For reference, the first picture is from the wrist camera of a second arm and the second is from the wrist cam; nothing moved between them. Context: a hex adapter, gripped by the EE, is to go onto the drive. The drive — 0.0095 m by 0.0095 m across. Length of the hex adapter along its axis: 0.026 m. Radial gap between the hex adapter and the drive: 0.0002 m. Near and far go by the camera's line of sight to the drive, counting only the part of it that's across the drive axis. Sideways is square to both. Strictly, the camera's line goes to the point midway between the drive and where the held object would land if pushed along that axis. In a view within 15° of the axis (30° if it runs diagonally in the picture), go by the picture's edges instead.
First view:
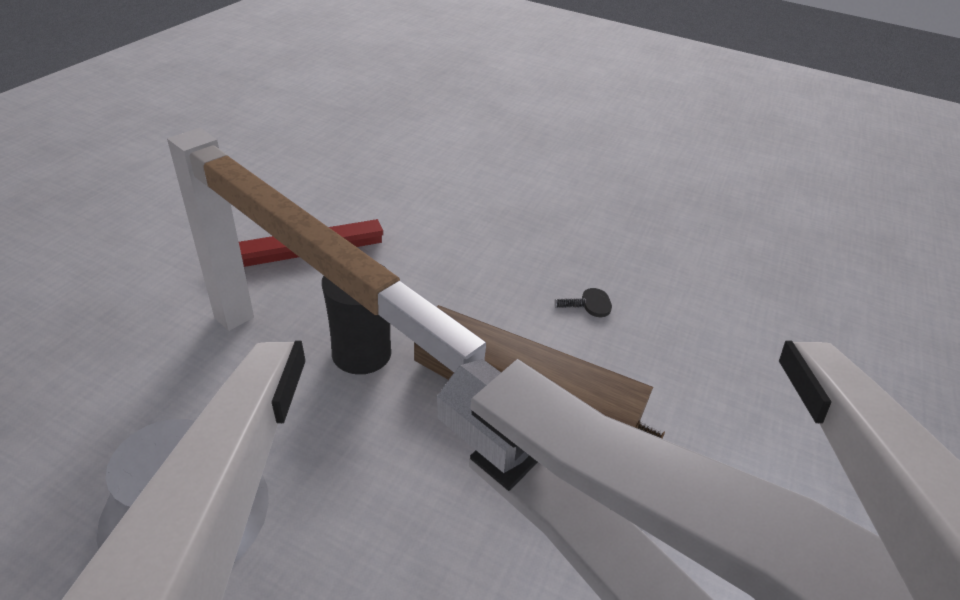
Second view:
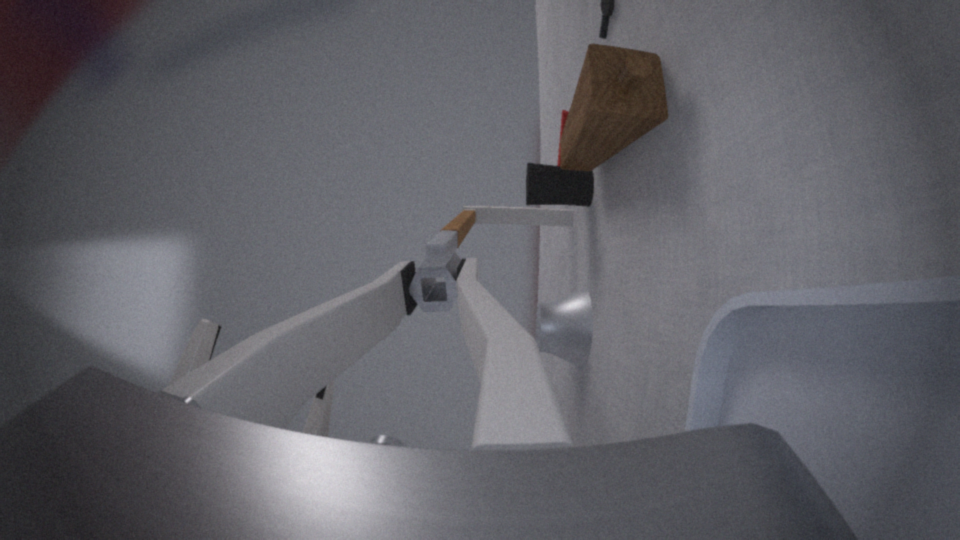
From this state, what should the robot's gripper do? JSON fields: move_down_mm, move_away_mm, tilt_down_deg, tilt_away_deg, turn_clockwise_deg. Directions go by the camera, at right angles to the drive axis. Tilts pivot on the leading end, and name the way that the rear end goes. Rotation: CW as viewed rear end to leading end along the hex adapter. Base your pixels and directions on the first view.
{"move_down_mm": -8.9, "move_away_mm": 0.5, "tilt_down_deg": 0, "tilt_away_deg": 0, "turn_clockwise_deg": 5}
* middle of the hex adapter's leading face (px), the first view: [459, 388]
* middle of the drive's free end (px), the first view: [475, 361]
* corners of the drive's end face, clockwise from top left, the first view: [466, 359], [486, 345], [483, 364], [465, 378]
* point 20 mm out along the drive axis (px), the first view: [527, 400]
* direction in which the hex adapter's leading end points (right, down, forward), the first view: [-0.73, -0.50, 0.46]
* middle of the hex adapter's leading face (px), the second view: [445, 271]
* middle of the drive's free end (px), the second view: [435, 254]
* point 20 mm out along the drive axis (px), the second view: [425, 266]
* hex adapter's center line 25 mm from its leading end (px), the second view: [434, 289]
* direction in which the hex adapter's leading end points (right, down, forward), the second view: [0.08, -0.28, 0.96]
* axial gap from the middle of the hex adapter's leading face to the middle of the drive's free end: 0.12 cm
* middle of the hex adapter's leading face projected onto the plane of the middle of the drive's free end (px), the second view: [445, 270]
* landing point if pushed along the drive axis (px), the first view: [456, 385]
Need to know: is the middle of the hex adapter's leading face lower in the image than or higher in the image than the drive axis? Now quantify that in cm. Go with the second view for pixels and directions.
lower, 0.77 cm
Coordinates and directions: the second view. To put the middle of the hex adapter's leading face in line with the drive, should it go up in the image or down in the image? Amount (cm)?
up, 0.77 cm
